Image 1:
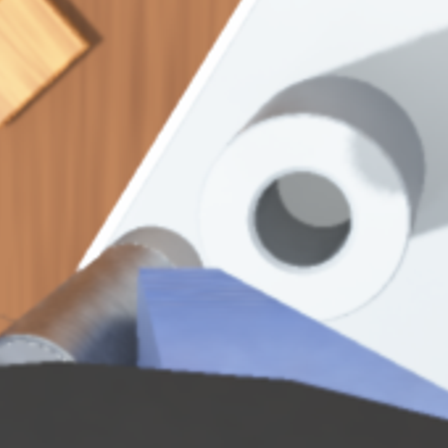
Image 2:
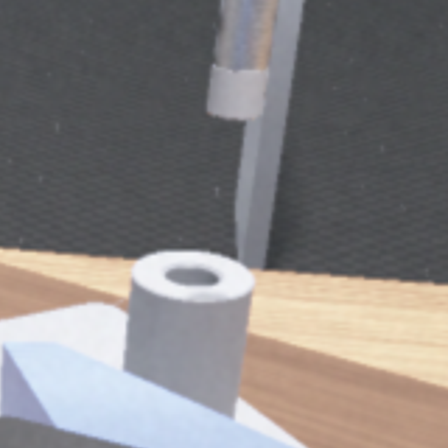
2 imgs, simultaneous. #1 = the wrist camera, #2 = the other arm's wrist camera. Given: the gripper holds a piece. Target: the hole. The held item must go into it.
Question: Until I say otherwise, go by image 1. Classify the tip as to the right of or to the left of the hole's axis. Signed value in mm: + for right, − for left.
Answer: -11
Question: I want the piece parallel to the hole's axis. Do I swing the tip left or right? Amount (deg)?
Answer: 3° left
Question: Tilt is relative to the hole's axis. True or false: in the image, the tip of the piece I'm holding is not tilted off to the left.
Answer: True
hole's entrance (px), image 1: (302, 220)
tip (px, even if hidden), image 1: (154, 276)
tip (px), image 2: (233, 113)
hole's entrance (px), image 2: (192, 274)
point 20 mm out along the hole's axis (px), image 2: (204, 179)
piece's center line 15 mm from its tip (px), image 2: (245, 35)
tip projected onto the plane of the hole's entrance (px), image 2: (215, 255)
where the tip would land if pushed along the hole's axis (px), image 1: (201, 217)
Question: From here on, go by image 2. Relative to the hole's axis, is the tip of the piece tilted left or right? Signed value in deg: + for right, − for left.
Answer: -1
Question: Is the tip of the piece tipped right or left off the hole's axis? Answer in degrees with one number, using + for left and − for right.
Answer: 1
